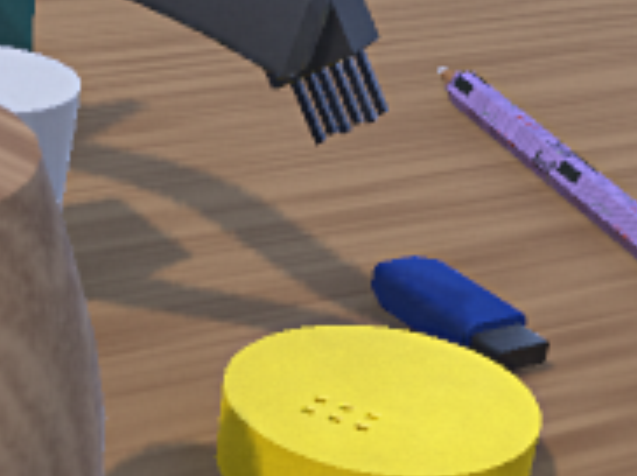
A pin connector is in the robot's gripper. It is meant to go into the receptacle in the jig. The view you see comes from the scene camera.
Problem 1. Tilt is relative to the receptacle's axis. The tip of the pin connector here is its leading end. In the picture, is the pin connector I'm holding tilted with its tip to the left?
No

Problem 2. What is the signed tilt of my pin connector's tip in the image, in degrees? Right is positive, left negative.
32°

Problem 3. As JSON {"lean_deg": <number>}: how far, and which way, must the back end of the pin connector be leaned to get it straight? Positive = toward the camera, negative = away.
{"lean_deg": 12}

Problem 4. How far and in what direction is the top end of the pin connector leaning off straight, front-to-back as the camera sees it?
12° away from the camera

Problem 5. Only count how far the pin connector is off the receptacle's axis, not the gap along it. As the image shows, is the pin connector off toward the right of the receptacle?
No

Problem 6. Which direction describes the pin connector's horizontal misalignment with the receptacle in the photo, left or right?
Left

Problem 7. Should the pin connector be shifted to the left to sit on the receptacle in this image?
No

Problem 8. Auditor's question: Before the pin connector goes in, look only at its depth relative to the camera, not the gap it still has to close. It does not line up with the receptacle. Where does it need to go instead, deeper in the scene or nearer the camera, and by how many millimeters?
Nearer the camera, 14.4 mm
